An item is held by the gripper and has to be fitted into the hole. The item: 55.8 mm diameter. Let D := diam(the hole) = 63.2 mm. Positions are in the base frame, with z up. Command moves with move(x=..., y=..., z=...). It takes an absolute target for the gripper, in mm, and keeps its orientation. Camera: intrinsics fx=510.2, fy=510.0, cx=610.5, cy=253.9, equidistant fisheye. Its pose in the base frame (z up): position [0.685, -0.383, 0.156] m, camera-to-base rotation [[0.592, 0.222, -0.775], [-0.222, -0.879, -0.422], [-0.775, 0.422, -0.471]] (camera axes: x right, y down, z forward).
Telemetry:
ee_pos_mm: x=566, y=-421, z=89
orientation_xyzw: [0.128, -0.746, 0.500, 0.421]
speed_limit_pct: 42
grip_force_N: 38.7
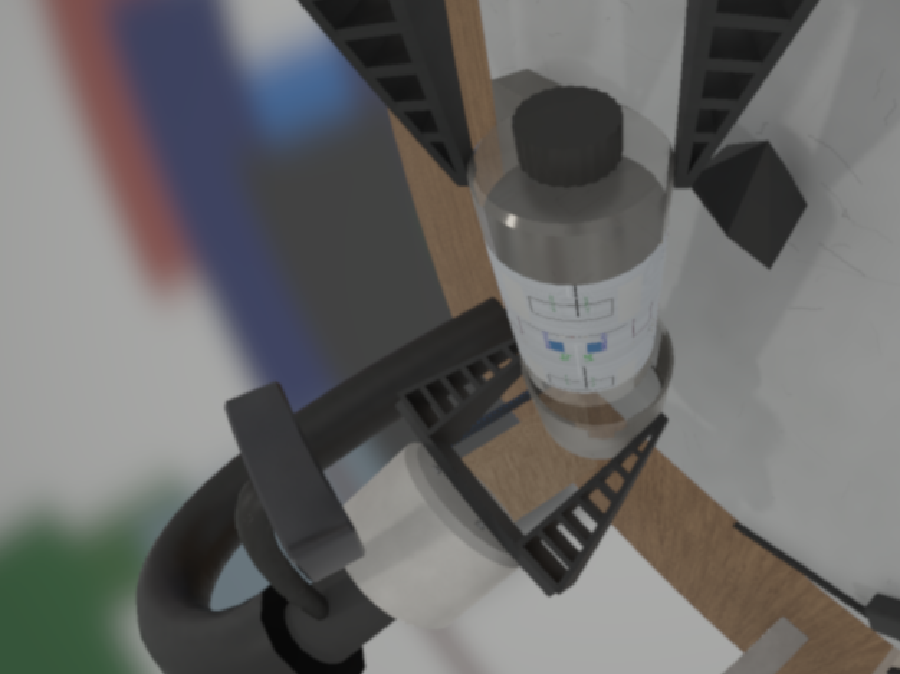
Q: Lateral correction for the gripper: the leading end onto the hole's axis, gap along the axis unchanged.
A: move(x=569, y=-423, z=87)

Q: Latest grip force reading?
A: 38.7 N
